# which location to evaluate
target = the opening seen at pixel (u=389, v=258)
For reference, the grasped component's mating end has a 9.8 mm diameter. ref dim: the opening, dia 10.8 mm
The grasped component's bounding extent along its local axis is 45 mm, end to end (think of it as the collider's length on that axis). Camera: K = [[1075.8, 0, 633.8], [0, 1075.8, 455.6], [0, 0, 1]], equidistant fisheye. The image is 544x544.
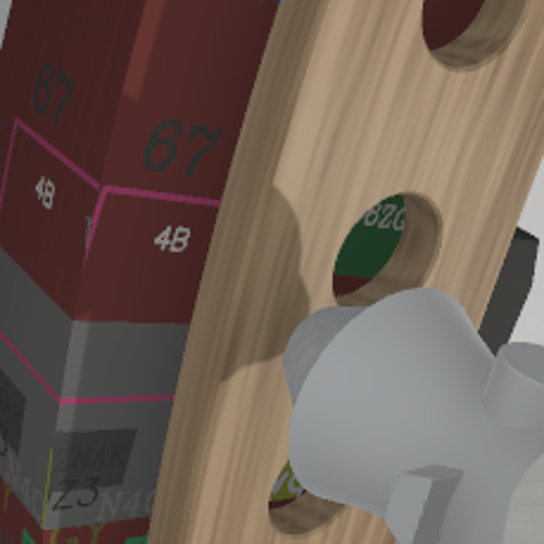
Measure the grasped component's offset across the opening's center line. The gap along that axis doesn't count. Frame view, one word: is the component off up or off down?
down
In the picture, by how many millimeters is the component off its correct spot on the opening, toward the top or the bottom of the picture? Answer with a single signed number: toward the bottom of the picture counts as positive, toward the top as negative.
+8.5 mm
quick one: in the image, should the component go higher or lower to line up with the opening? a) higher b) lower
a
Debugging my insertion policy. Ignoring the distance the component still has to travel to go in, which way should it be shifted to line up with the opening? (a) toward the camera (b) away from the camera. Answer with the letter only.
b
